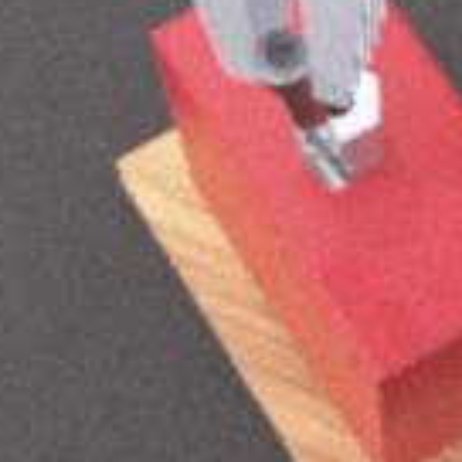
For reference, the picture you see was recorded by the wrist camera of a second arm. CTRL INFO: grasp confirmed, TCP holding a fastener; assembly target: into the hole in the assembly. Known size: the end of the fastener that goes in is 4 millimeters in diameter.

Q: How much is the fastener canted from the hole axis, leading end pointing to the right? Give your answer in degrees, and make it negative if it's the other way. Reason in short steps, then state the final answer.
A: Leading end at [335, 174]
30 mm back along its center line: [284, 63]
If it were straight, that would be at [323, 52]
The difference has a component of 39.3 px to the left
At about 9.73 px/mm, that's 39.3 / 9.73 = 4.0 mm
Its top leans asin(4.0 / 30) = 8° that way, so its leading end points to the right
Answer: 8

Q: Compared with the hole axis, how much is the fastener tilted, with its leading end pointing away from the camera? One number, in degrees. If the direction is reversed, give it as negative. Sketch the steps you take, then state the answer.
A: Leading end at [335, 174]
30 mm back along its center line: [284, 63]
If it were straight, that would be at [323, 52]
The difference has a component of 6.0 px nearer to the camera
At about 8.61 px/mm, that's 6.0 / 8.61 = 0.7 mm
Its top leans asin(0.7 / 30) = 1° that way, so its leading end points further from the camera
Answer: 1

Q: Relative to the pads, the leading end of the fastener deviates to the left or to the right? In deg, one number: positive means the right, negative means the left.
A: 6

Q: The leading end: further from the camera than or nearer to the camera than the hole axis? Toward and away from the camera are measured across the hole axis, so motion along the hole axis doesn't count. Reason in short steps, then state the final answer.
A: Leading end at [335, 174], hole at [335, 99]
Gap along the axis ≈ 1.7 mm
Pushed straight in, it lands at [336, 180]
Its miss has a component of 81.4 px nearer to the camera
Scale that way ≈ 7.62 px/mm
Offset = 81.4 / 7.62 = 10.7 mm
Answer: nearer
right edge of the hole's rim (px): [356, 97]
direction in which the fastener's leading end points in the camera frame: [0.14, 0.35, 0.93]
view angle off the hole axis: 27°
